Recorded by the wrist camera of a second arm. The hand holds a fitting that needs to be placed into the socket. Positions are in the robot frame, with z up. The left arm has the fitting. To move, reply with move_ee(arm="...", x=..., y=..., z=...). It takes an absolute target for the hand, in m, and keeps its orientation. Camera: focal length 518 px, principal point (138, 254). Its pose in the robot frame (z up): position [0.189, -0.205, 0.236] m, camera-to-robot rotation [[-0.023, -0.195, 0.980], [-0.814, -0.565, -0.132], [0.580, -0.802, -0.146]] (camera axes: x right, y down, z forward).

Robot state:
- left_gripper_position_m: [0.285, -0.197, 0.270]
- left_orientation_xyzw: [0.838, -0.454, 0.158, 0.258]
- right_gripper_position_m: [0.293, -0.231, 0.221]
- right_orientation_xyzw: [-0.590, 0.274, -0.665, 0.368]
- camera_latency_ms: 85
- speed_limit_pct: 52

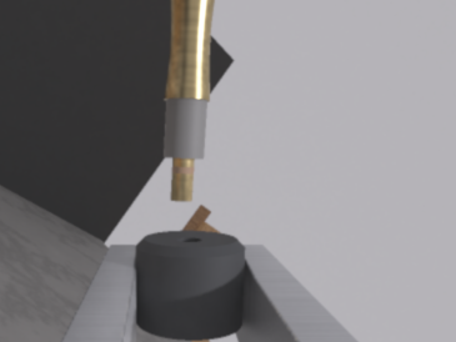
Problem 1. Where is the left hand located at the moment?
[0.285, -0.197, 0.270]
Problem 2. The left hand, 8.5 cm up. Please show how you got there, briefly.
Now at [0.285, -0.197, 0.270]
Move by [0.000, 0.000, 0.085]
x: 0.285 + 0.000 = 0.285
y: -0.197 + 0.000 = -0.197
z: 0.270 + 0.085 = 0.355
Answer: move_ee(arm="left", x=0.285, y=-0.197, z=0.355)
